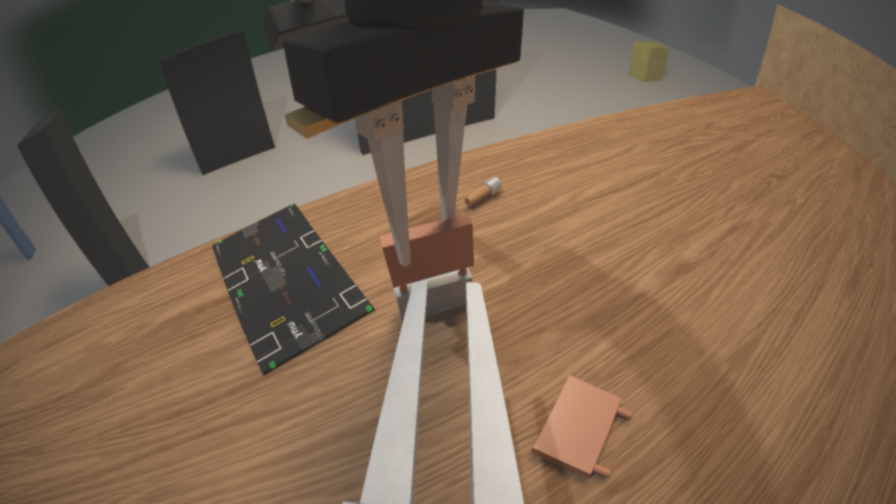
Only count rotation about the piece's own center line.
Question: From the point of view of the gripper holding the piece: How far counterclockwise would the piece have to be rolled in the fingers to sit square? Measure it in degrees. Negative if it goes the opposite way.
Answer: 27

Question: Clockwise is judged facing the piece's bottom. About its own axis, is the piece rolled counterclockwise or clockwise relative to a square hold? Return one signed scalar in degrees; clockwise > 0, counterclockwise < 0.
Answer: -27

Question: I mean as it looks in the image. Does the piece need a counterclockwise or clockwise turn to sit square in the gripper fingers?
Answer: counterclockwise
